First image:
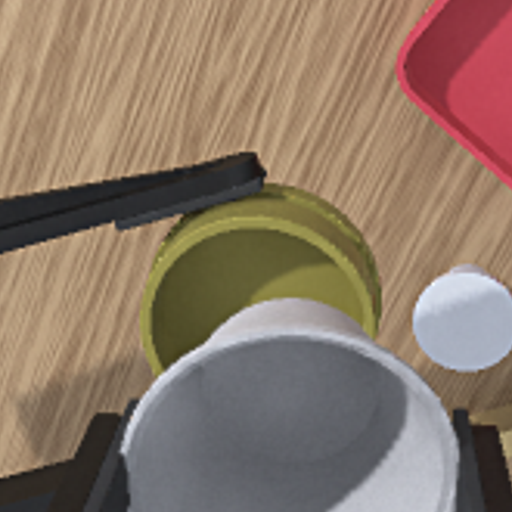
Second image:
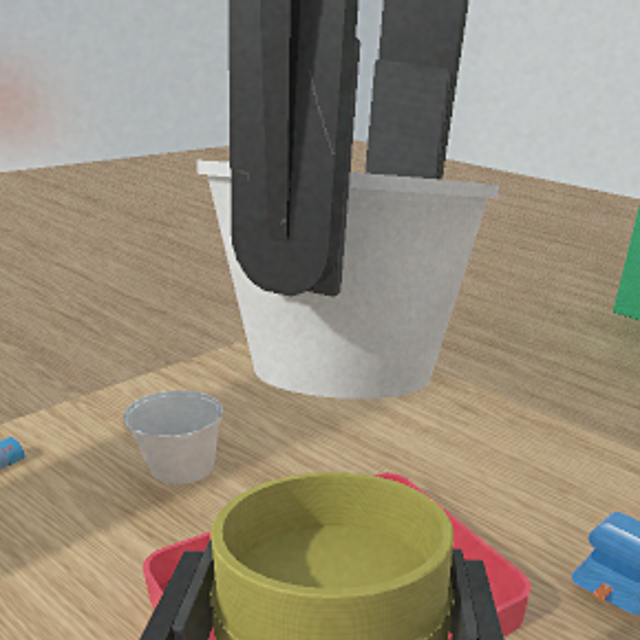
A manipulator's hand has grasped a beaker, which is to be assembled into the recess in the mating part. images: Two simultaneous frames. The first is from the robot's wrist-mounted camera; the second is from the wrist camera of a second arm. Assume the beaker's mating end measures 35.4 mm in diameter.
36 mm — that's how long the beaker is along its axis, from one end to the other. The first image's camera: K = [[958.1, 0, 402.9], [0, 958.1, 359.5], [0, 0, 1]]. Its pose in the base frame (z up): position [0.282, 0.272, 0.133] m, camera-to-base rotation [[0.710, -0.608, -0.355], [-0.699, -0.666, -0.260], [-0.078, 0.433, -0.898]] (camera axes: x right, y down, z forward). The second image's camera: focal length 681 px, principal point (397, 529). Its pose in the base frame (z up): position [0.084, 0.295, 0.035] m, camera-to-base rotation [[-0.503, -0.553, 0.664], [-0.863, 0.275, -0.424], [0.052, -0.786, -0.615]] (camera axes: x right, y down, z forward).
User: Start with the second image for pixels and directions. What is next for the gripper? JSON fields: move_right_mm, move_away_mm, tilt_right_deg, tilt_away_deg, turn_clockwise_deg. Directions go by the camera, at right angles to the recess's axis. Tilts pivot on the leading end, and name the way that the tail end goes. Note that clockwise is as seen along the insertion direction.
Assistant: {"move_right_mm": -1.8, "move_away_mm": -9.1, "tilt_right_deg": -2, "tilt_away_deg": -4, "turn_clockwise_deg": 0}
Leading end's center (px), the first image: (291, 385)
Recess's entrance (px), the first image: (258, 331)
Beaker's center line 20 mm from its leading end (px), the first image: (292, 436)
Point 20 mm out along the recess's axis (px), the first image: (249, 369)
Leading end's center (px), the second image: (343, 373)
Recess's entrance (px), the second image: (334, 524)
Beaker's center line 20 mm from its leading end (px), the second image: (347, 269)
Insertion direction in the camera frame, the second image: [-0.05, 0.86, 0.51]
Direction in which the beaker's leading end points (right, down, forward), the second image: [-0.07, 0.89, 0.45]
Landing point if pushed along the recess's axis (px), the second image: (342, 504)
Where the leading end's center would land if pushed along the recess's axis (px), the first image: (300, 325)
